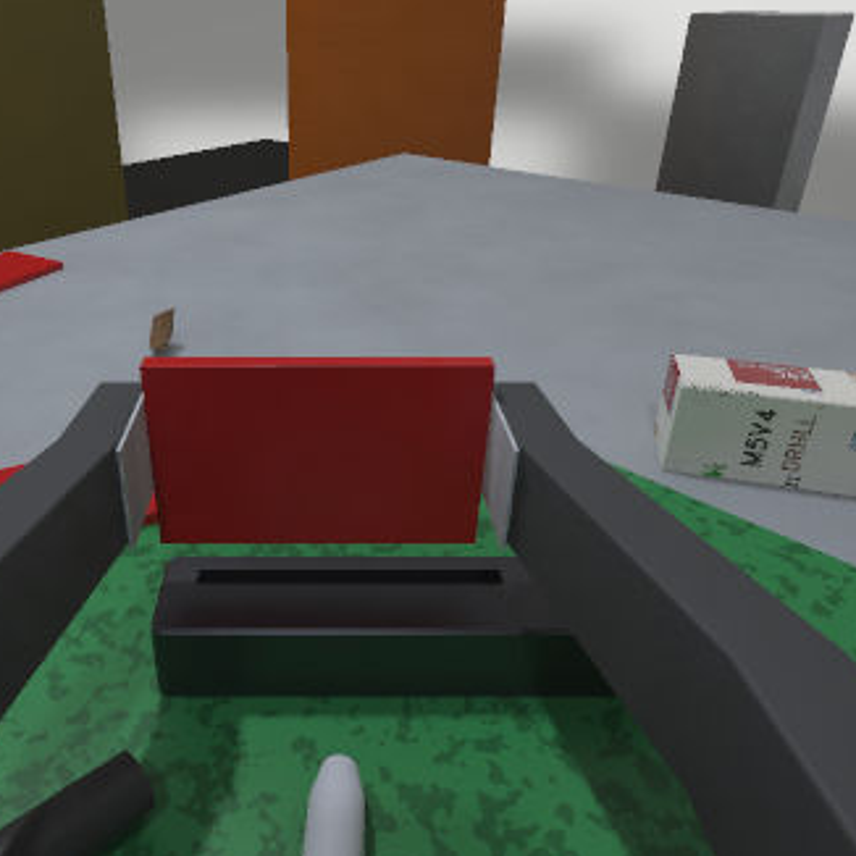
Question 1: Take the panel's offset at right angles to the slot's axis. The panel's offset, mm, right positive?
-7.3 mm
